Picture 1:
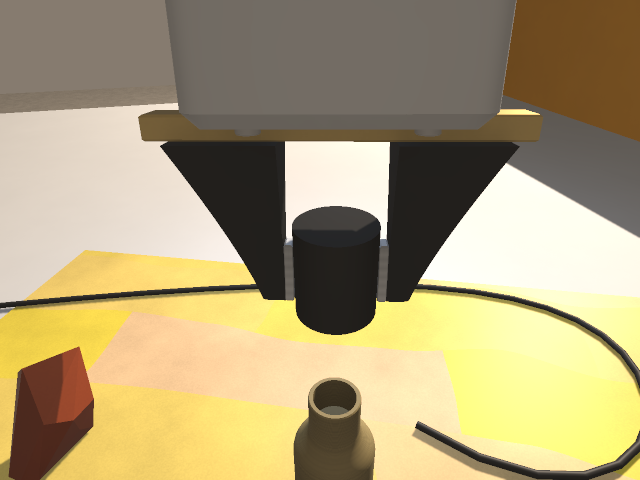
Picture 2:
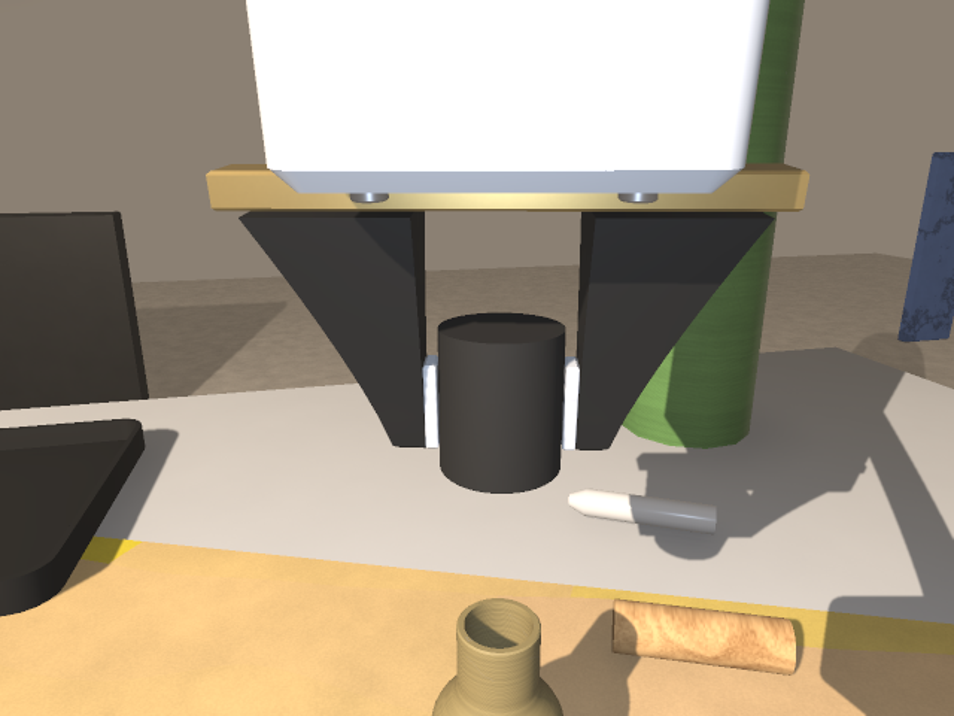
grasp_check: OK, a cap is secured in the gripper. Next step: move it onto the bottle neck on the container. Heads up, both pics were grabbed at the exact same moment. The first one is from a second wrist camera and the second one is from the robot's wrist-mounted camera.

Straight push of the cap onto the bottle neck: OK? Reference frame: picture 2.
Yes. It's lined up and straight, so push it straight on.
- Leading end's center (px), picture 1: (335, 308)
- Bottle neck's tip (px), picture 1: (334, 396)
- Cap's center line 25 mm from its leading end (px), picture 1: (336, 230)
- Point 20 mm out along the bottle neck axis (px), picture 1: (335, 350)
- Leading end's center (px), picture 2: (500, 465)
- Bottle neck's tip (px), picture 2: (498, 623)
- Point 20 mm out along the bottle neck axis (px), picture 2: (499, 536)
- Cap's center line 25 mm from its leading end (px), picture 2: (501, 335)
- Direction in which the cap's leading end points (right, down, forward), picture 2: [0.00, 0.96, 0.29]
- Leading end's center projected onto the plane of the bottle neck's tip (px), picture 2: (498, 624)
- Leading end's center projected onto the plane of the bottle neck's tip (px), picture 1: (334, 396)
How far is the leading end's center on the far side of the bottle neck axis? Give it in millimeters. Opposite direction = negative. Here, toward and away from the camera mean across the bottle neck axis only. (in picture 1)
0.3
